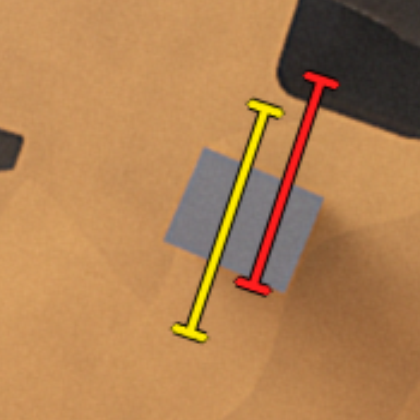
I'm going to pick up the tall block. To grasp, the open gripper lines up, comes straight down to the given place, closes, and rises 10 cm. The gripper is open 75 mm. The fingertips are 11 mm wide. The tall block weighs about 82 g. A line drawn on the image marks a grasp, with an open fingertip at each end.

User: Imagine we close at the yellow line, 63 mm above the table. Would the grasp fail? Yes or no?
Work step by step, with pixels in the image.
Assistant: Open fingertips: (189, 332) and (265, 108)
Way in: clear.
The fingers overlap it by 4 mm from their tips.
Width at the pads: 32 mm
Once gripped, the pads press on it head-on.
Weight: about 82 g
Center of mass: (248, 218), 5 mm horizontally from the middle of where it's gripped
The pads can hold that.
Answer: No
